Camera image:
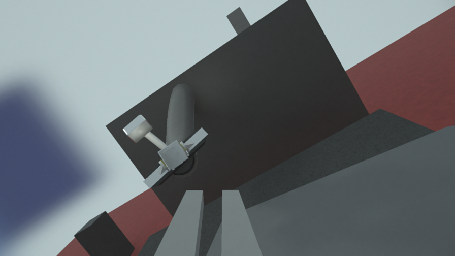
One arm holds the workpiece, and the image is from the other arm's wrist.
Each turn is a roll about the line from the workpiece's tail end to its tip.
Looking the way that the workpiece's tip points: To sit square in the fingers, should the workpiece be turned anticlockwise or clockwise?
Clockwise
